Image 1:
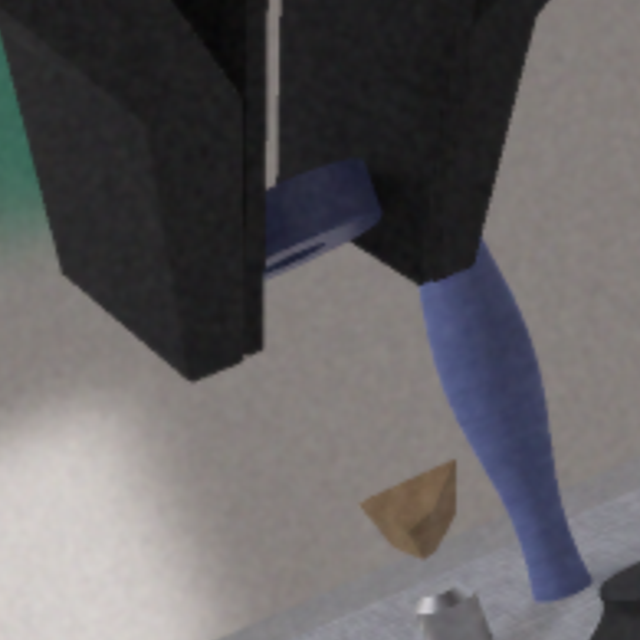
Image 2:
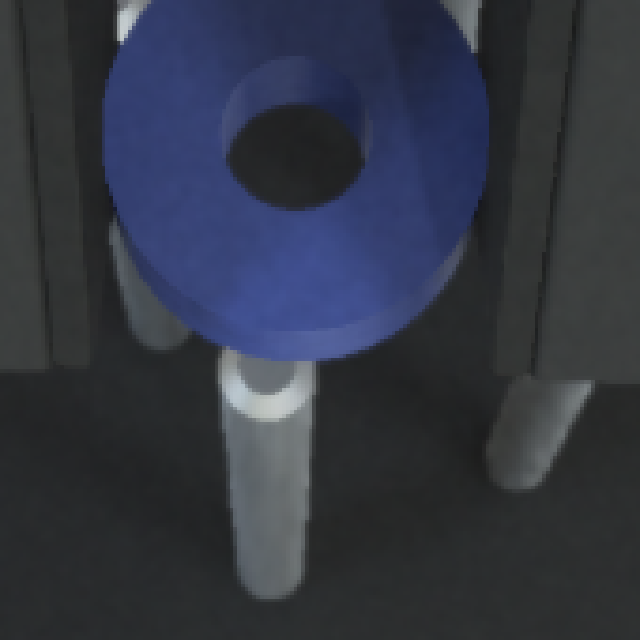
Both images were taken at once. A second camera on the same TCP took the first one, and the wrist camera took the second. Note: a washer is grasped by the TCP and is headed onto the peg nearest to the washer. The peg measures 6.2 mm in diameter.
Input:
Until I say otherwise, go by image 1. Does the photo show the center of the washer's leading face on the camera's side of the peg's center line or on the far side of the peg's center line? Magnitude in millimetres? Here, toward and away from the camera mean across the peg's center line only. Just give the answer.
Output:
0 mm
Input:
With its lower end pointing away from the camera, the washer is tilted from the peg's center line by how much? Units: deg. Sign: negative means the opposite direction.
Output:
0
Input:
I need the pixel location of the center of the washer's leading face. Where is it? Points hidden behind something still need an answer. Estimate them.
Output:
(290, 259)
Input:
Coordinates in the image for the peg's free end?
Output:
(440, 588)
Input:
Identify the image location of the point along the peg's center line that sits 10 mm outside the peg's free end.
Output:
(403, 491)
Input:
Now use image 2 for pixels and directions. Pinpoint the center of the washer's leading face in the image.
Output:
(295, 176)
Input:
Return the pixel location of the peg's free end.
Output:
(266, 365)
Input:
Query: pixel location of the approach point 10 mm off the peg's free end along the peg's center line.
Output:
(265, 311)
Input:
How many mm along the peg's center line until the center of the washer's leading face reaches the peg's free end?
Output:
33 mm
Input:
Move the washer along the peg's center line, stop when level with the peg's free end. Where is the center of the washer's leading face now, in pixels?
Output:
(290, 389)
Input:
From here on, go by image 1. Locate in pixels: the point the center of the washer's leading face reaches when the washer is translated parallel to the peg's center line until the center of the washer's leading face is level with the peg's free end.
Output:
(419, 596)
